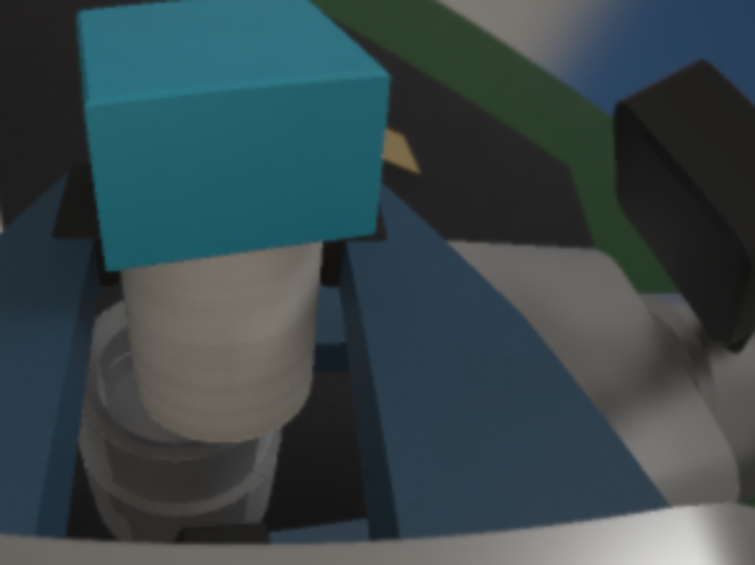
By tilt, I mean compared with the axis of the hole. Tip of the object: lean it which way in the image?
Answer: Left
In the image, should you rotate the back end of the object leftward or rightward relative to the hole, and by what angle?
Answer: Rightward, 2.2°
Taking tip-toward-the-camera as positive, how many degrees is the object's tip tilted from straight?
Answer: 10.9 degrees
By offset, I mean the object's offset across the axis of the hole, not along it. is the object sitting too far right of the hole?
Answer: yes
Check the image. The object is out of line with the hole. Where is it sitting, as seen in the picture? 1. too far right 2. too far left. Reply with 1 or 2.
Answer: 1
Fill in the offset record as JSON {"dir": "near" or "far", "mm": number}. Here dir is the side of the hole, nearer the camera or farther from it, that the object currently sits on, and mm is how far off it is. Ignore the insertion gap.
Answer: {"dir": "near", "mm": 7}
